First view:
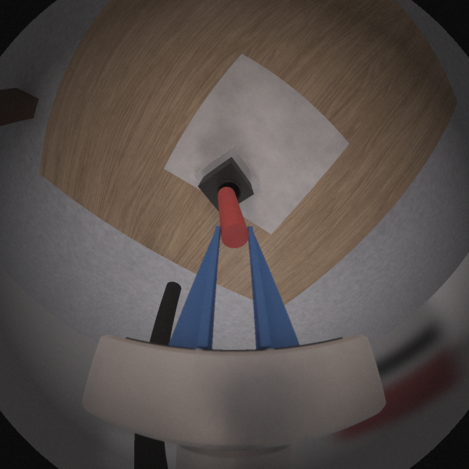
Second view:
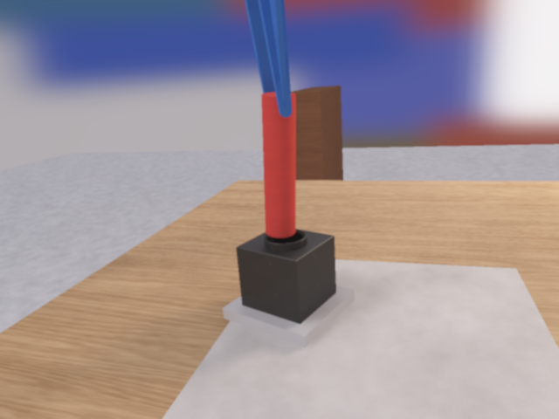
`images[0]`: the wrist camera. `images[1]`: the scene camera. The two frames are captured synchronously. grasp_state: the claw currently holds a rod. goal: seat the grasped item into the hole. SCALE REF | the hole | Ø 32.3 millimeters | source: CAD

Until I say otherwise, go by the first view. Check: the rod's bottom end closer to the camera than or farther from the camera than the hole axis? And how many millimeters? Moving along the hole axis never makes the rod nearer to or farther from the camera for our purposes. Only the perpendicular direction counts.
3.1 mm farther

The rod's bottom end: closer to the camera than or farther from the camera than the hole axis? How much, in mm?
3.1 mm farther

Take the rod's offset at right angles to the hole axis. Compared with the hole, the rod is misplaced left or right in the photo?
Left

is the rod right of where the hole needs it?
no

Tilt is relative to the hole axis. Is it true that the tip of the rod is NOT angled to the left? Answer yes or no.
no

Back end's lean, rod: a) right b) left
a

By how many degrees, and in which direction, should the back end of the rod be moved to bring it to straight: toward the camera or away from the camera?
1.8°, away from the camera

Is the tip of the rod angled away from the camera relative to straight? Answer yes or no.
yes
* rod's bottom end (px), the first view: [226, 195]
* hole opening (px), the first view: [229, 192]
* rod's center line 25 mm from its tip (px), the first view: [227, 200]
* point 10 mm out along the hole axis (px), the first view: [229, 195]
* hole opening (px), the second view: [285, 235]
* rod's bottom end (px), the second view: [280, 231]
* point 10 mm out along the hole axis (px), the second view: [284, 225]
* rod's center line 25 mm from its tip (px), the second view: [280, 205]
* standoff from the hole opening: 3.4 mm
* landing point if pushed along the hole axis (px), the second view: [280, 234]
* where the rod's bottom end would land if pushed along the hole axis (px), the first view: [226, 194]
